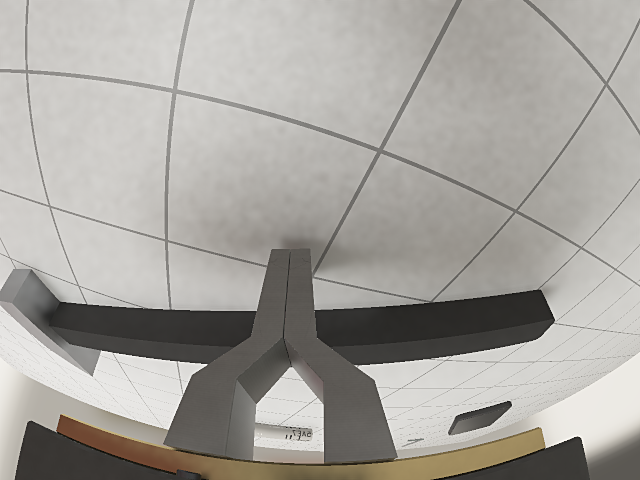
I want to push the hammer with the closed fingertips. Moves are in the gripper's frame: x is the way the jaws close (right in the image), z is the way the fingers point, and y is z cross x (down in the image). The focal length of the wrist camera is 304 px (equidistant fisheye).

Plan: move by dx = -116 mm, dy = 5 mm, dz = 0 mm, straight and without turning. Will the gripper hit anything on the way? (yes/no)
no

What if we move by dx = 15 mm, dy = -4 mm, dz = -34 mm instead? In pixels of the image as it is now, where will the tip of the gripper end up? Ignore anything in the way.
[349, 367]

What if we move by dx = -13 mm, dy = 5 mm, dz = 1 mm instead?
[256, 278]
